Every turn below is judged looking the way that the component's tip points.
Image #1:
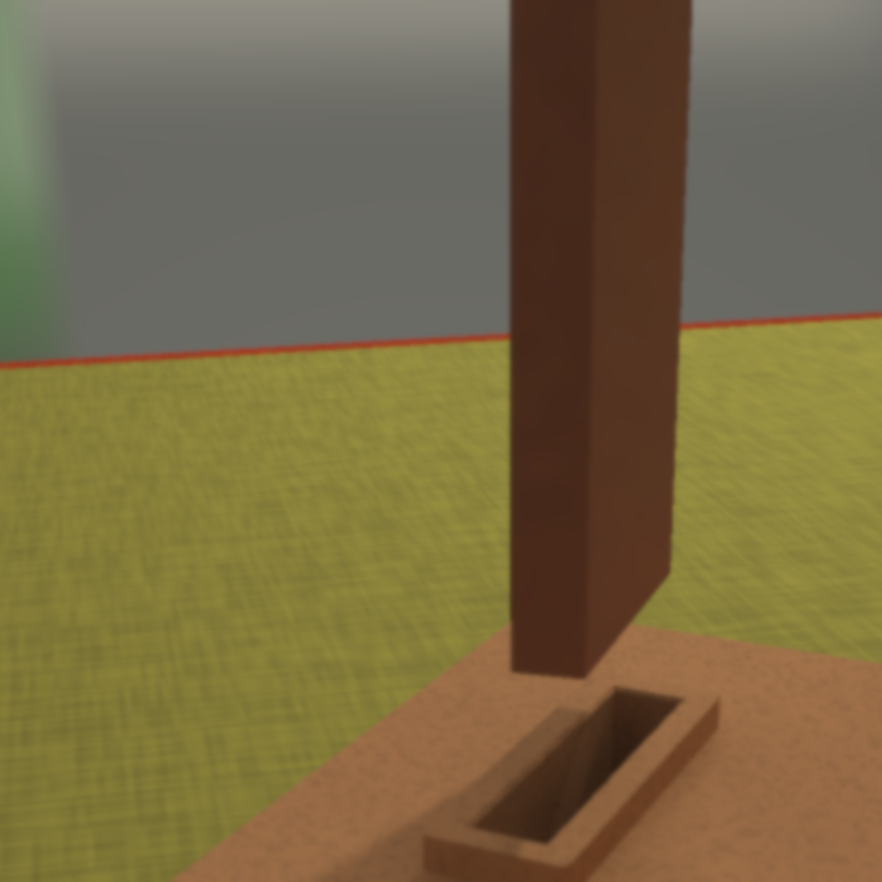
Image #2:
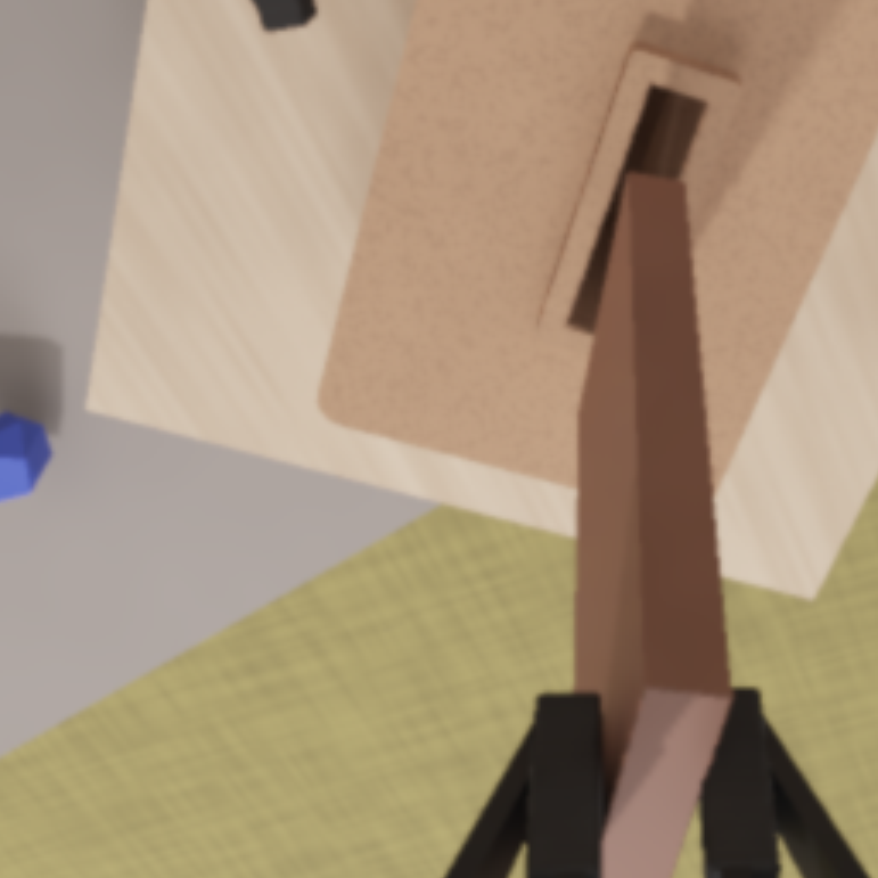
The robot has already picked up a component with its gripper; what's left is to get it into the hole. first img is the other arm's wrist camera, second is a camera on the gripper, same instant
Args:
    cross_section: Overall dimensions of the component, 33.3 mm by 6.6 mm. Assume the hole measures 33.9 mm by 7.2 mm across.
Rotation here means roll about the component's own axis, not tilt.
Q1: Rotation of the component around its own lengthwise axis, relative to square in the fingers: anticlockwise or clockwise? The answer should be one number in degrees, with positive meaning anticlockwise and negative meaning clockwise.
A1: -12.5
